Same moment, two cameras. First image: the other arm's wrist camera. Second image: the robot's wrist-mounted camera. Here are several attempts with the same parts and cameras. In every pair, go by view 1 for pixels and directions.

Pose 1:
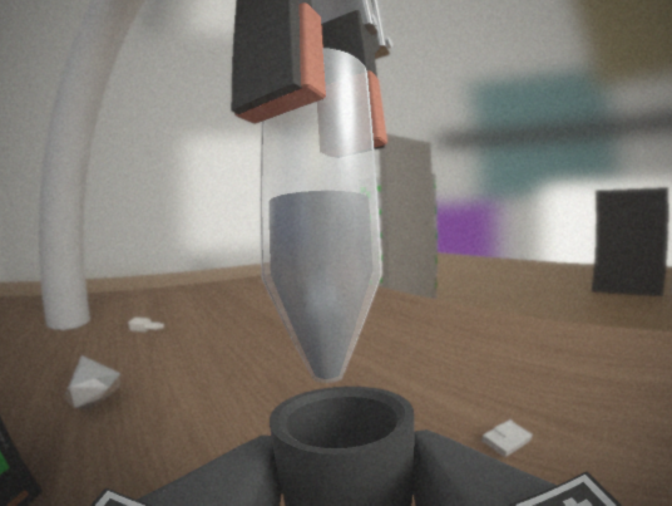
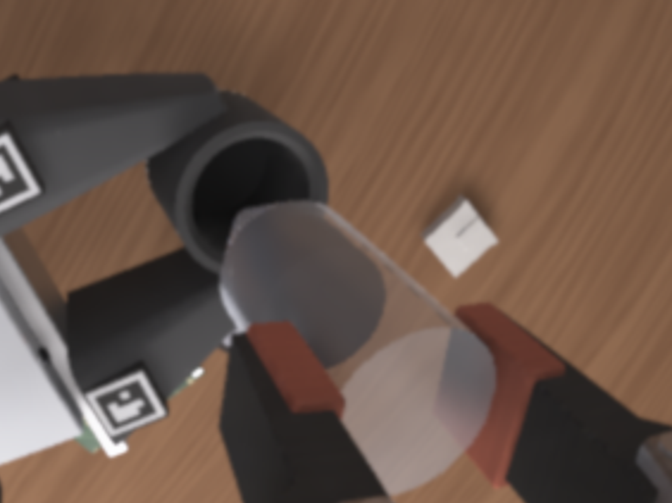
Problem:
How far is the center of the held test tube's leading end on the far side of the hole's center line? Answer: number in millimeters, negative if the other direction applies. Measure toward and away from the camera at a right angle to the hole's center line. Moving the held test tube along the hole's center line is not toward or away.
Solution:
-5

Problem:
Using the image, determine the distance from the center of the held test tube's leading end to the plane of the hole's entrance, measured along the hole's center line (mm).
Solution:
13 mm

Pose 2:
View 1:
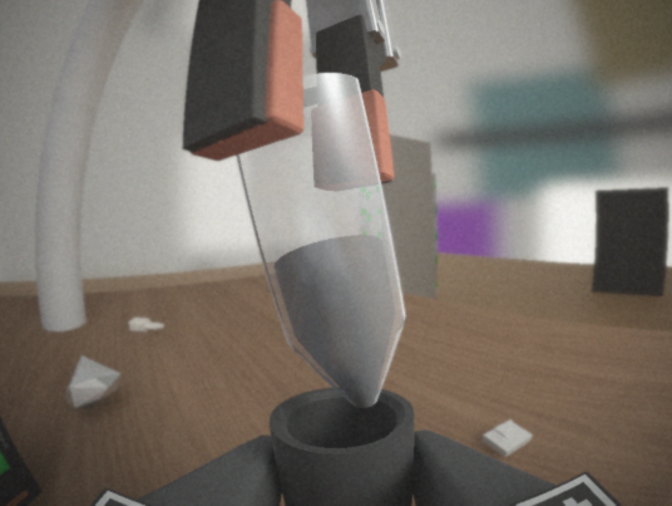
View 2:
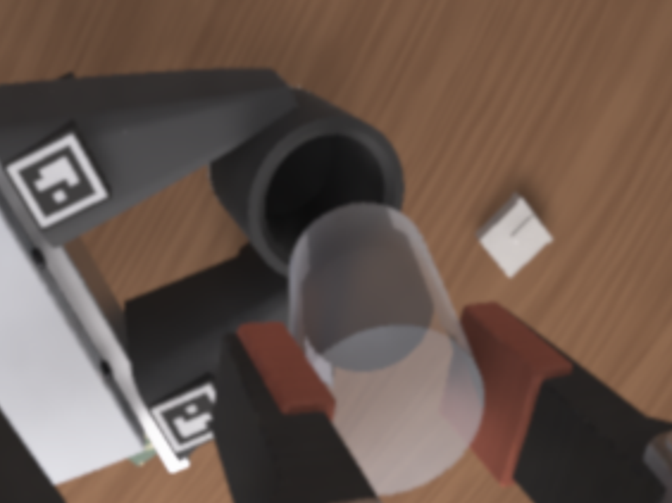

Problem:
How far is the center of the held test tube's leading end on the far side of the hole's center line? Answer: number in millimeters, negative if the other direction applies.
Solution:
1

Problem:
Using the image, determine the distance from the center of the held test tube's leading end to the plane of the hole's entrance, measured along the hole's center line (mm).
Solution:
3 mm

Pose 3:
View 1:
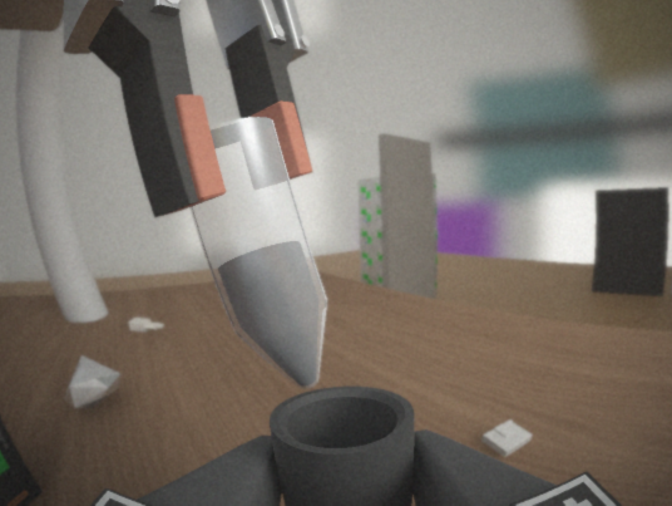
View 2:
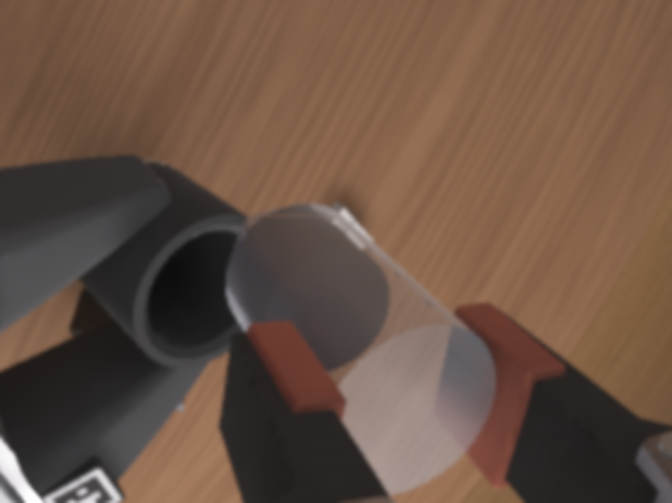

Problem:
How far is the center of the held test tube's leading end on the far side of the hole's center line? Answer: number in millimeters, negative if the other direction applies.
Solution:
16

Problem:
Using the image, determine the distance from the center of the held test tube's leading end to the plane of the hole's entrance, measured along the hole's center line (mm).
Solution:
4 mm

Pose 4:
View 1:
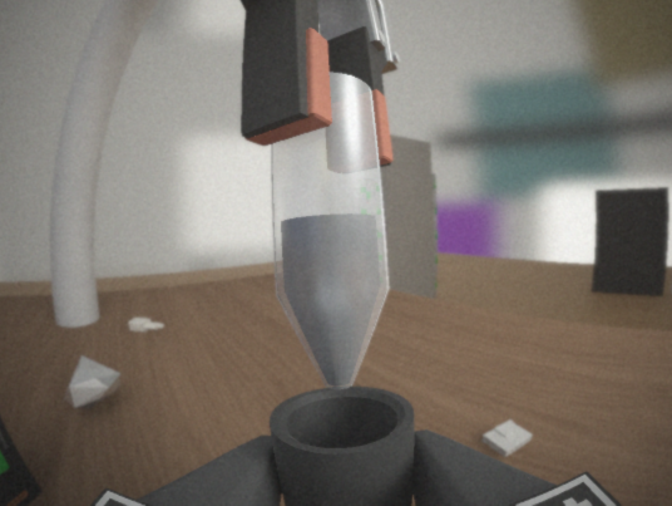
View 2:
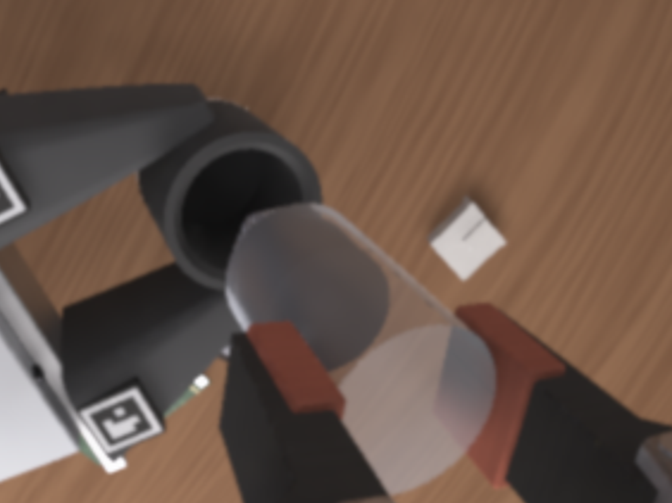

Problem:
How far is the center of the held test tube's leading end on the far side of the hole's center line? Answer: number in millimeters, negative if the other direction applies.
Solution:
0

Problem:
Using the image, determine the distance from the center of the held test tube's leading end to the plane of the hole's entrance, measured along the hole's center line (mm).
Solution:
9 mm

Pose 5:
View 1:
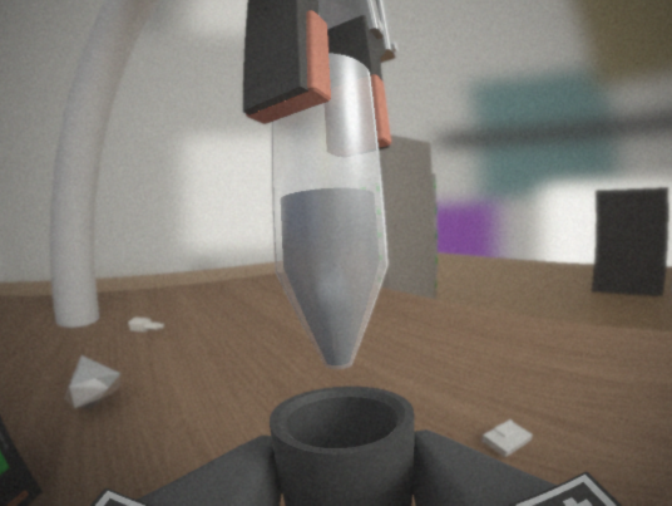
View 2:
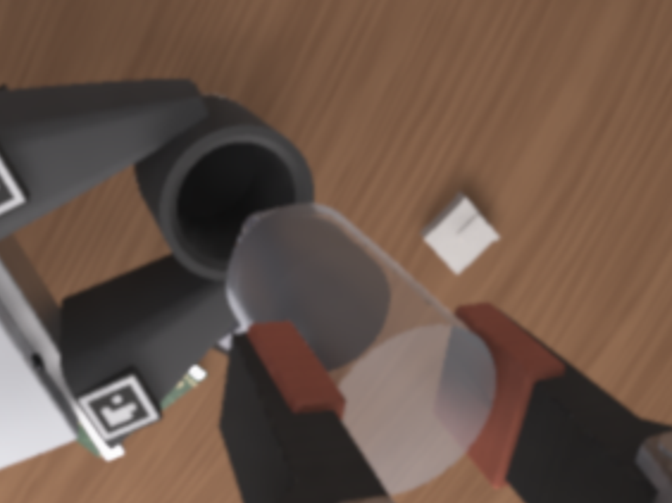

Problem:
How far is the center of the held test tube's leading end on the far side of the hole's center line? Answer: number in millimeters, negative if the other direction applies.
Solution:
0

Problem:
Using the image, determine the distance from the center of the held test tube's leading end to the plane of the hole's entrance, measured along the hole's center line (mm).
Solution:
14 mm
